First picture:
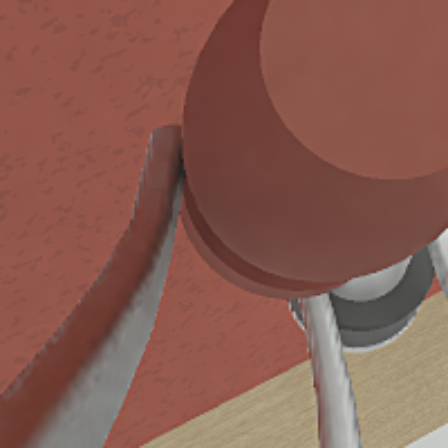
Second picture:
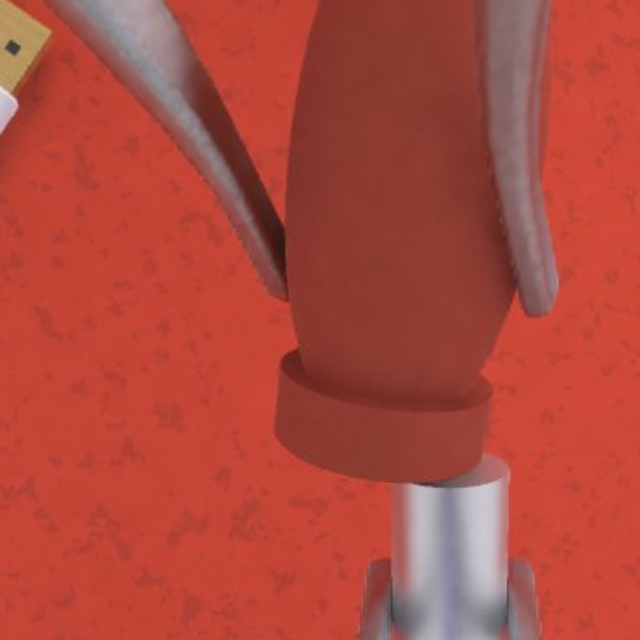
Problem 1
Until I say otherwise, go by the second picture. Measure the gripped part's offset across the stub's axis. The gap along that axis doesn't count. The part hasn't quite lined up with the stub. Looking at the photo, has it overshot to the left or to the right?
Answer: It has overshot to the left.

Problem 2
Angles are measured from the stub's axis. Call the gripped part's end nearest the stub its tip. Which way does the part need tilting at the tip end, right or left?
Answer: Right

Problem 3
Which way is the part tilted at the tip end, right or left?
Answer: Left

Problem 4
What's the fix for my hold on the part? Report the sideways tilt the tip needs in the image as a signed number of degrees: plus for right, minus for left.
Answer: 8.5°

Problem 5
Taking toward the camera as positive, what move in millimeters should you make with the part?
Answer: 3.8 mm

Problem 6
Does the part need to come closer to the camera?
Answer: Yes.

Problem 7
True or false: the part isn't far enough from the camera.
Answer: False

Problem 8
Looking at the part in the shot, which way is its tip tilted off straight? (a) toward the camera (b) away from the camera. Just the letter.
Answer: b

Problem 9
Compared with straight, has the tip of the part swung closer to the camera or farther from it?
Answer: farther

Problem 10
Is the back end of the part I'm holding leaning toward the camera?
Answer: Yes.
